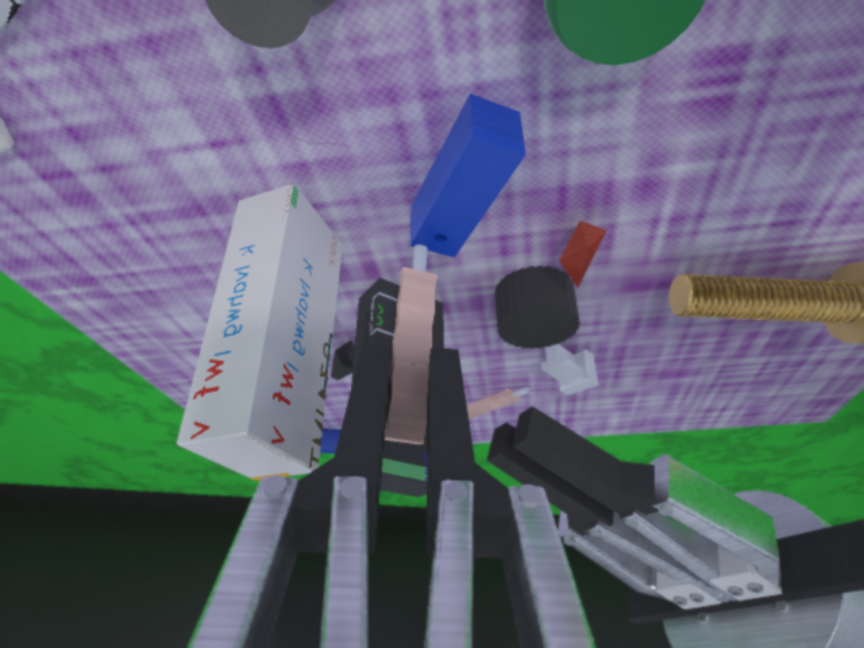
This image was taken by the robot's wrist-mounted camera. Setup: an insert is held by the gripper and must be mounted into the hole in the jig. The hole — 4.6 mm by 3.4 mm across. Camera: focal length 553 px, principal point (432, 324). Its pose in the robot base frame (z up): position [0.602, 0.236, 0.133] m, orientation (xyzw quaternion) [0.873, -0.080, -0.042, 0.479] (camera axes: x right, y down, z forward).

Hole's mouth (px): (440, 238)
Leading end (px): (421, 247)
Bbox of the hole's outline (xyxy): [433, 234, 447, 242]
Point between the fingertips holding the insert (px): (409, 366)
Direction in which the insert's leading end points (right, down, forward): [0.07, -0.92, 0.40]
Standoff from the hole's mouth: 0.8 mm
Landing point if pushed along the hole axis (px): (421, 245)
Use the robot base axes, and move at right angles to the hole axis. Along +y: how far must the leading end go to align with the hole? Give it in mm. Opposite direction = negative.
2.3
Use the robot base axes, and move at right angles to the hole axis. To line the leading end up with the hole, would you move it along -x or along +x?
+x
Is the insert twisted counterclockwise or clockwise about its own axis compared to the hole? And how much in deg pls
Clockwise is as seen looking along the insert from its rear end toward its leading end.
Hard to tell from this view: probably between 19 degrees clockwise and 16 degrees counterclockwise. A closer look or another angle would help.
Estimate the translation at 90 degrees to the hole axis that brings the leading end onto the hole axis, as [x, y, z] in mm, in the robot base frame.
[6.7, 2.3, 0.0]
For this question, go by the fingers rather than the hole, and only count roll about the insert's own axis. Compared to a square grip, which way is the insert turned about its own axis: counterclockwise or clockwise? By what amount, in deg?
Can't tell exactly from this view: somewhere between 31 degrees clockwise and 4 degrees counterclockwise. A closer look or another angle would help.
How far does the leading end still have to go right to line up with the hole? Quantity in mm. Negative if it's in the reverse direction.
6.2
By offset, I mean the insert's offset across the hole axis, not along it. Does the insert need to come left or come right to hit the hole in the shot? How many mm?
Right, 6.2 mm
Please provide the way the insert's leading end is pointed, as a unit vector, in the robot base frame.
[0.10, 0.14, -0.98]
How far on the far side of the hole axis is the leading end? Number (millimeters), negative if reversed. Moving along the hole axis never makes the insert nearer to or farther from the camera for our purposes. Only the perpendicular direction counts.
3.5
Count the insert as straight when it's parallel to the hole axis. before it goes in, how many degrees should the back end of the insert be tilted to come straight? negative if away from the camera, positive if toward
+9°
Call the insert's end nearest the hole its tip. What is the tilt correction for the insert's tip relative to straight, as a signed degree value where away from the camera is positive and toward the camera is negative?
+9°
